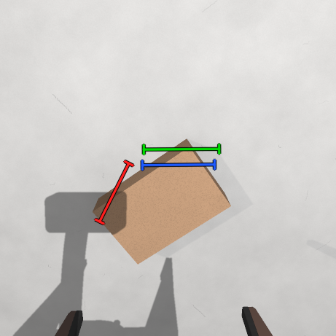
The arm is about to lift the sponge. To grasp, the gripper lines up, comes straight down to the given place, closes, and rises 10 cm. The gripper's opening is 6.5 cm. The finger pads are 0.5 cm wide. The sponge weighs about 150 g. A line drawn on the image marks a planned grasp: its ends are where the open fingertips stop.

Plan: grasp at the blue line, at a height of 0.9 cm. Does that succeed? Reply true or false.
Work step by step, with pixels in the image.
Open fingertips: [142, 165] and [214, 164]
Way in: clear.
The fingers overlap it by 1.9 cm from their tips.
They meet a corner or a slope.
That's too steep for friction to hold.
Answer: false
